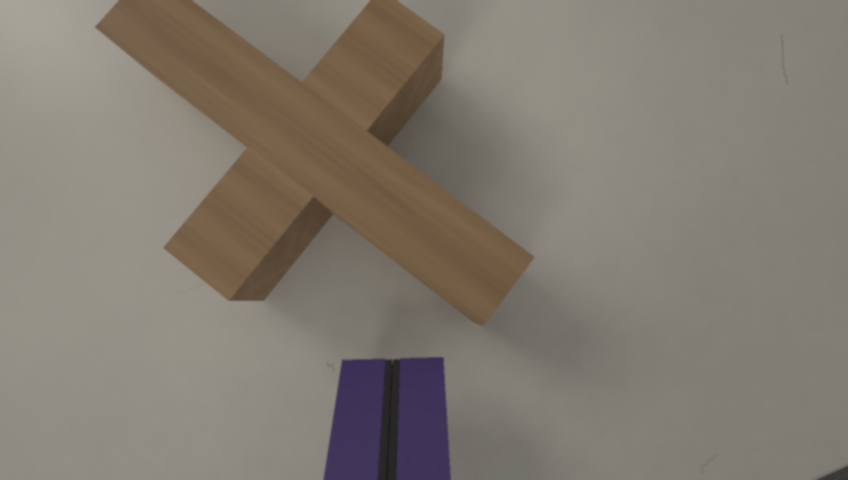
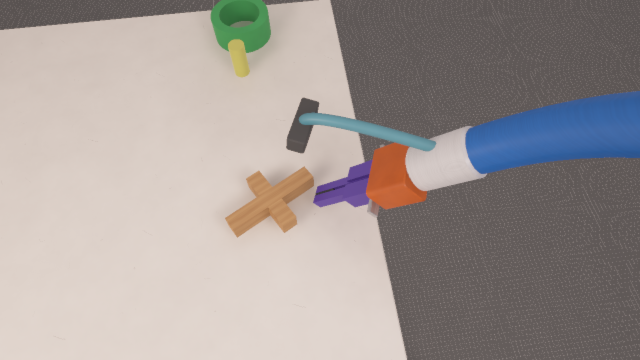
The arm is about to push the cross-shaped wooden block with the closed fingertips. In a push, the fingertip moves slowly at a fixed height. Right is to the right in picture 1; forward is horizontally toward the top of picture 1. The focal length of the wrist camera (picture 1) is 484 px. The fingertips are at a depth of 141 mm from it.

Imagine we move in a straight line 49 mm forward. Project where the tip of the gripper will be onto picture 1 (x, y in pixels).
(394, 209)

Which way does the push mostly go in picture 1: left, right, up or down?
up

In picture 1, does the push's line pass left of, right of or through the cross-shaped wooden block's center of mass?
Right of it

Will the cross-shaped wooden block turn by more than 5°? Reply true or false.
true

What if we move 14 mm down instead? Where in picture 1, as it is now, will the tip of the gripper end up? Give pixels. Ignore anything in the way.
(397, 368)

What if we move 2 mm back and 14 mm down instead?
(397, 376)
